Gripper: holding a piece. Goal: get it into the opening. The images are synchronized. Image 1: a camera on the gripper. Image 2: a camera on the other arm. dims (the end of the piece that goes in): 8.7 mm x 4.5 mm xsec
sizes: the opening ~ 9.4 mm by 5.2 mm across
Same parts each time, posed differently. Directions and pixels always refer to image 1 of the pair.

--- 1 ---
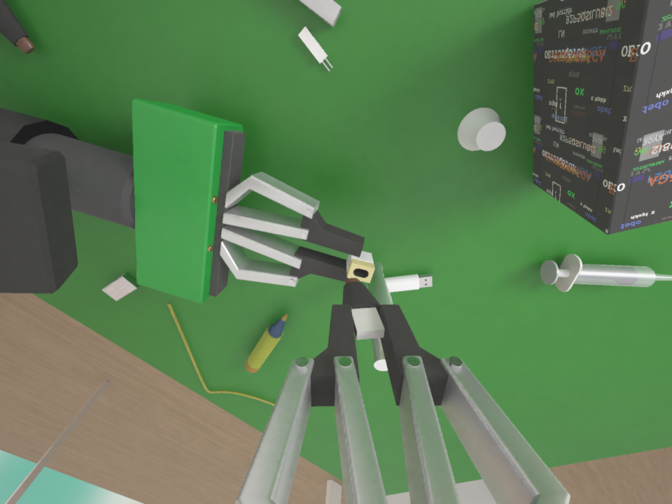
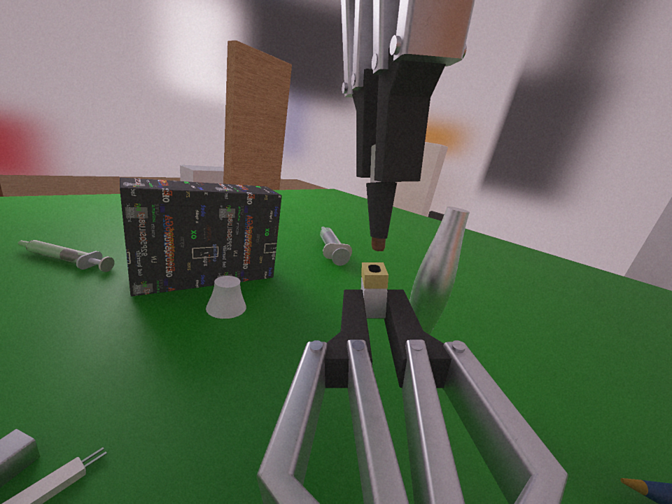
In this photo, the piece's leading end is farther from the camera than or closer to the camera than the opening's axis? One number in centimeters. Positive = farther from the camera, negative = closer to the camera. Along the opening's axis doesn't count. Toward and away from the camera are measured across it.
-0.21
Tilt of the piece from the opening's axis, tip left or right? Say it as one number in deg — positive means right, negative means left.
-8
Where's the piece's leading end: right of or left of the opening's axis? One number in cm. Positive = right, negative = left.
-0.58
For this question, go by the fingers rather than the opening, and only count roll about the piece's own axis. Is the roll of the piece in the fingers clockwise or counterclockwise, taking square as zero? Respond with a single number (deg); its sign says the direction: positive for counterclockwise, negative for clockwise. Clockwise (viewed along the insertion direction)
0
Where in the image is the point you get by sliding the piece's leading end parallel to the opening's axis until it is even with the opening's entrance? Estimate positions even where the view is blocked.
x=351, y=271

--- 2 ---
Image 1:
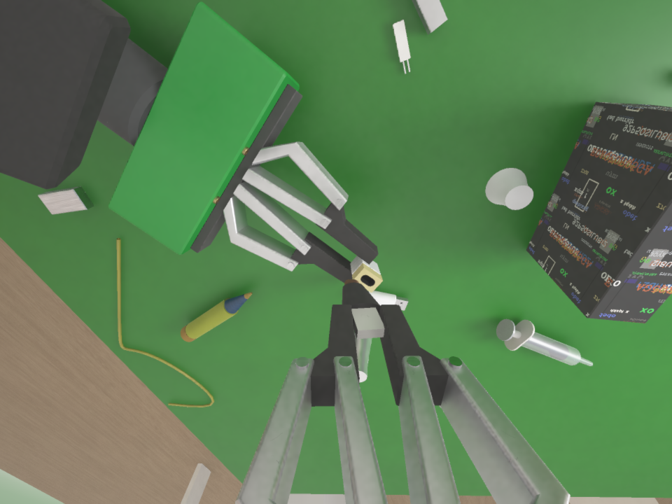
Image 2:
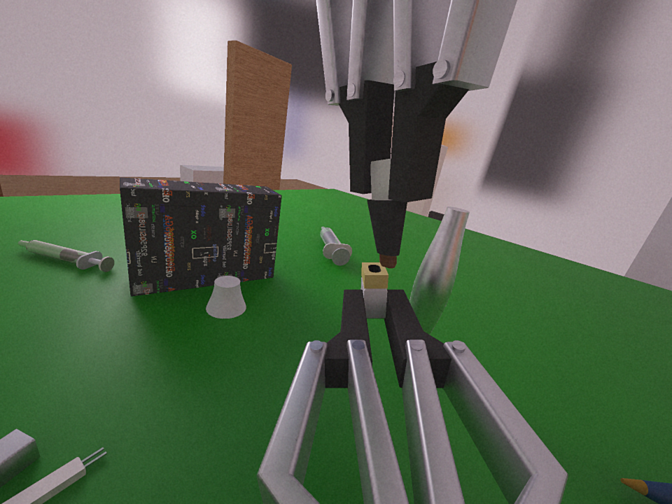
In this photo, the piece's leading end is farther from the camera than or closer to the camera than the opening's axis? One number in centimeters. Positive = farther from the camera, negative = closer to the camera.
-0.46
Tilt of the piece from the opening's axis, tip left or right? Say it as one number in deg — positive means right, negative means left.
-7
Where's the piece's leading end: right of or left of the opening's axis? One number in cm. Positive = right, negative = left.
-1.00
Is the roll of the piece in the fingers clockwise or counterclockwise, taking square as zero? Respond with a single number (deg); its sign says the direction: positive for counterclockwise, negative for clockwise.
-2
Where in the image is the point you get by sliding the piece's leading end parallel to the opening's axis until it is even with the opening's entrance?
x=350, y=277

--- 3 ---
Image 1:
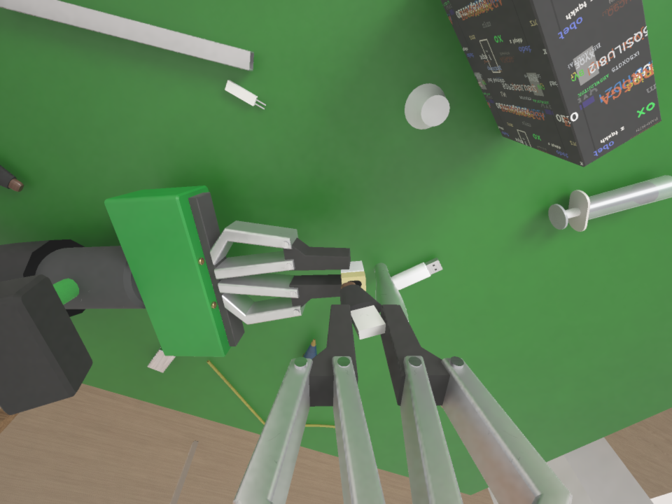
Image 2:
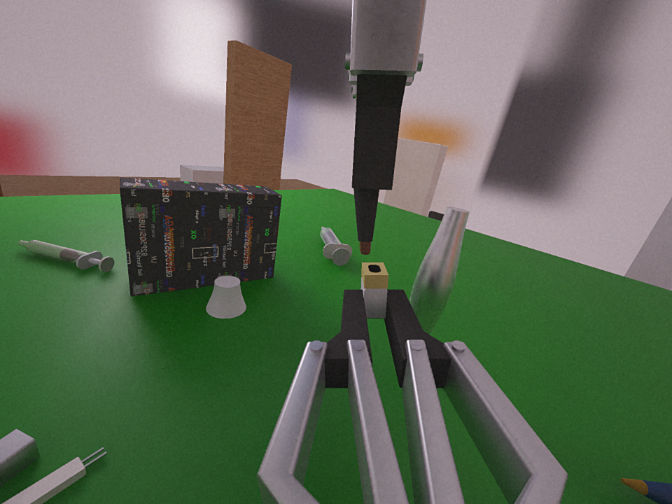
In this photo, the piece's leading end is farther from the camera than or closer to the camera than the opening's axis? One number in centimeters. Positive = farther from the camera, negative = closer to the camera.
-0.56
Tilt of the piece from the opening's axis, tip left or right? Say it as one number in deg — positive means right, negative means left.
-11
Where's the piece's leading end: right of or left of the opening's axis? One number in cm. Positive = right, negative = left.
-0.39
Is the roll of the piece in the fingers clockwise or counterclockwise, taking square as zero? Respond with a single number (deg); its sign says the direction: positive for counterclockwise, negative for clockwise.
9
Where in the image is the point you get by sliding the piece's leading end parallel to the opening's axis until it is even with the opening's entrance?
x=346, y=277

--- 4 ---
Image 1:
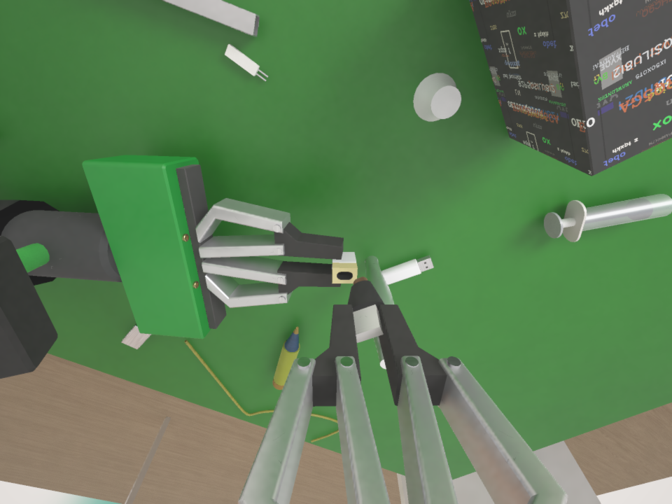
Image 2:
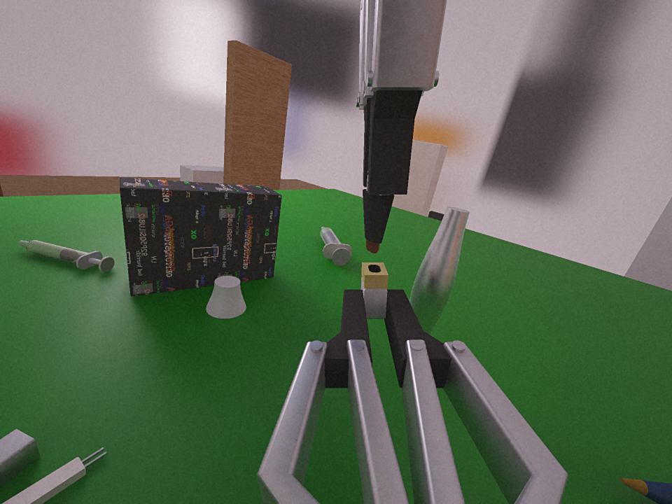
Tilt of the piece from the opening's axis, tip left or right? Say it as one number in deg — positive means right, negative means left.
1
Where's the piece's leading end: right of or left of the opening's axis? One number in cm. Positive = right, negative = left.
0.86
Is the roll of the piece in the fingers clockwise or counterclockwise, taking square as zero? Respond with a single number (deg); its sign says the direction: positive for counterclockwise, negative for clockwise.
25
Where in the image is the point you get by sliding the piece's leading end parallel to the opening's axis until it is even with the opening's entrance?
x=359, y=275

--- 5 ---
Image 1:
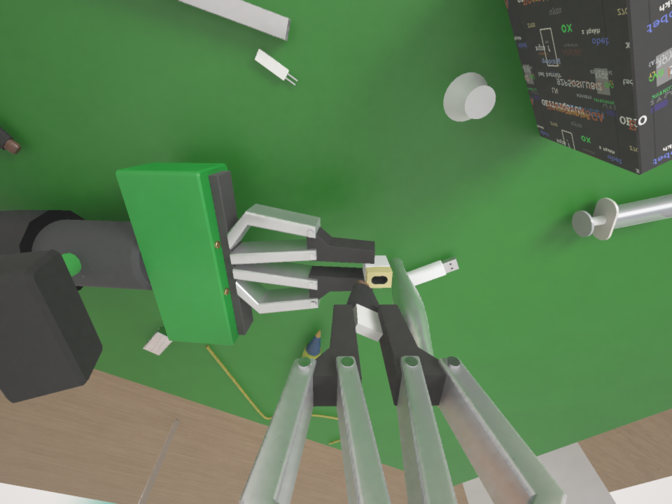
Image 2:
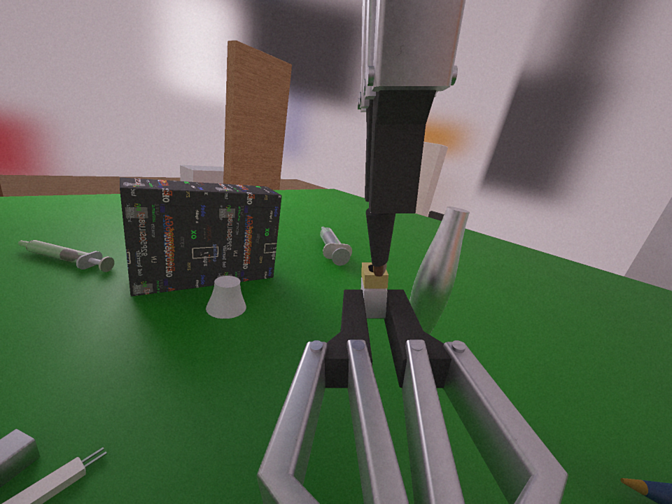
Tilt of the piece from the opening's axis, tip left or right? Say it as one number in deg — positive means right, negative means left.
2
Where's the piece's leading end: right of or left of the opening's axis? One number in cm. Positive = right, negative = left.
-1.03
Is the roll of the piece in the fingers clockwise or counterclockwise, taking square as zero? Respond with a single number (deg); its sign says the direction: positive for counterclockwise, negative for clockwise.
-25
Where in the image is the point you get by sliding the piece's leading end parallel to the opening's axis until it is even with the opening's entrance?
x=361, y=281
